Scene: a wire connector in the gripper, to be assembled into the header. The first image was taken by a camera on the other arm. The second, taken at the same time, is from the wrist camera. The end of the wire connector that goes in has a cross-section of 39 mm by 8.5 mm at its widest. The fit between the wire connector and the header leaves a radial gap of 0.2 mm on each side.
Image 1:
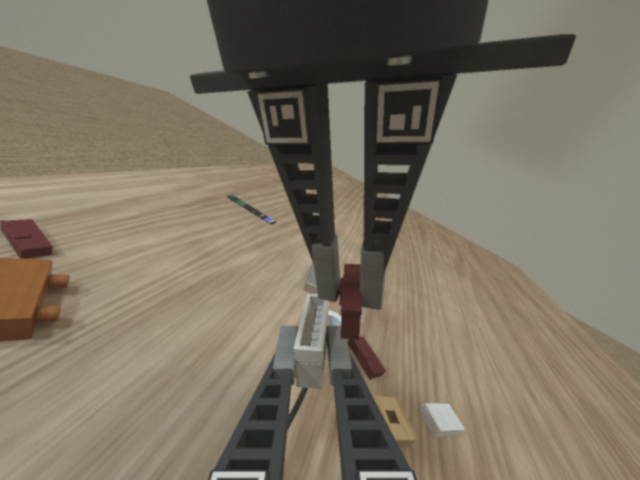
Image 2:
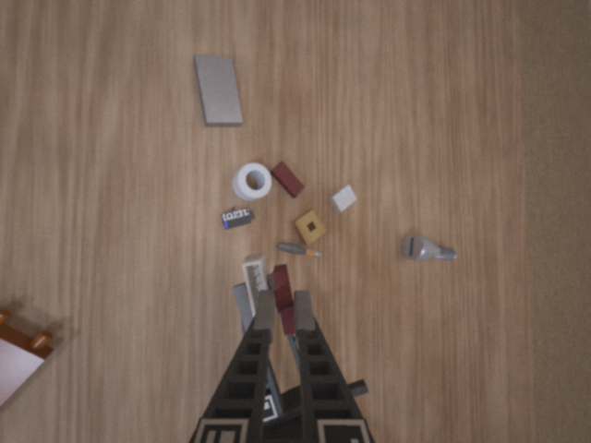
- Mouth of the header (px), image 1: (313,318)
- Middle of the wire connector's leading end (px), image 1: (350,311)
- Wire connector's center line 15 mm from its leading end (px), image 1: (351,287)
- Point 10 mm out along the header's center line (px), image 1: (313,303)
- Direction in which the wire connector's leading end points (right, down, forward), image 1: [0.02, 0.91, 0.41]
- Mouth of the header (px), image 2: (257,292)
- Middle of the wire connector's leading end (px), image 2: (285,292)
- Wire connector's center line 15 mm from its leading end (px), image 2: (285,301)
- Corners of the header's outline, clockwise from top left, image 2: (245,266), (258,263), (269,317), (256,319)
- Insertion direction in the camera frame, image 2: [-0.02, -0.09, 1.00]
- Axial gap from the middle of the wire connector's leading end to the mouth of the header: 7.2 mm
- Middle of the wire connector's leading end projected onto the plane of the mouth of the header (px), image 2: (285,288)
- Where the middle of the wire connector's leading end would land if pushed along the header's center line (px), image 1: (349,322)
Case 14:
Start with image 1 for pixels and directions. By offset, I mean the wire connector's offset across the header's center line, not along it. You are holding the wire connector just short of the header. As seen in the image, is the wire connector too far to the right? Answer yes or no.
Yes
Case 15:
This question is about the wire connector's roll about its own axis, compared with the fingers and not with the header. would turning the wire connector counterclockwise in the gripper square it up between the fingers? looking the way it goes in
no
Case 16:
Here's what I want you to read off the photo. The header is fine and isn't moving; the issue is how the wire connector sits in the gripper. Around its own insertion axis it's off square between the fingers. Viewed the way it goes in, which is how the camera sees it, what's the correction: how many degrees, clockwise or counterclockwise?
11 degrees clockwise
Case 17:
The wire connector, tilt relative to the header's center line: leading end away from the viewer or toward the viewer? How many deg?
0°
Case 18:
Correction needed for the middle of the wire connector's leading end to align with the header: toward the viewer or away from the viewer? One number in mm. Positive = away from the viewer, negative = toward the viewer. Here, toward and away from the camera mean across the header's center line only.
2.4
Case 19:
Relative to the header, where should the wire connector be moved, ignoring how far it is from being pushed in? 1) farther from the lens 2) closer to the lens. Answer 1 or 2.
1
